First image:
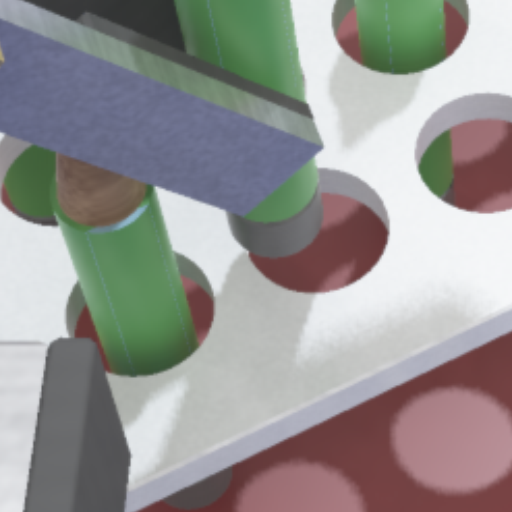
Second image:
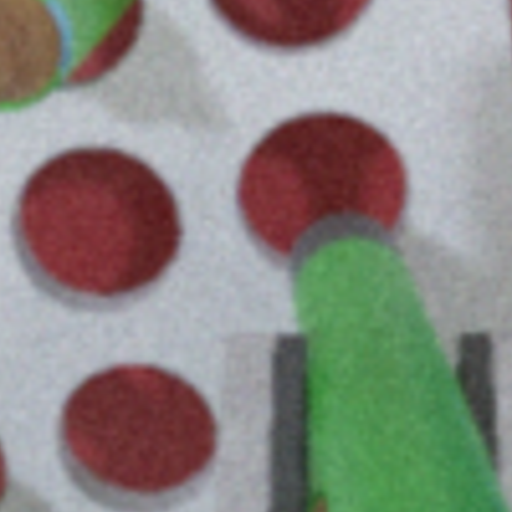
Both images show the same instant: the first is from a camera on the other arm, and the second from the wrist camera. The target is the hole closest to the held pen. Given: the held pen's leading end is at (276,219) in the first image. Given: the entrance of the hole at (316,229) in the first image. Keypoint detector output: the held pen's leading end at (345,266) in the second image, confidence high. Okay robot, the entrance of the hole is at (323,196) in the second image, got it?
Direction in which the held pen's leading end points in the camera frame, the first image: [-0.02, 0.43, 0.90]
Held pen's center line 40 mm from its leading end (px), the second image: (398,447)
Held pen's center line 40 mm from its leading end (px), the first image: (236,17)
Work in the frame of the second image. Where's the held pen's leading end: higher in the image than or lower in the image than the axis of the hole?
Lower
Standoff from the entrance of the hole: 7.6 mm
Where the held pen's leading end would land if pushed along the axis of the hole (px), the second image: (342,243)
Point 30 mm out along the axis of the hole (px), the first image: (291,77)
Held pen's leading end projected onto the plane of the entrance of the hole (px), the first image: (283,254)
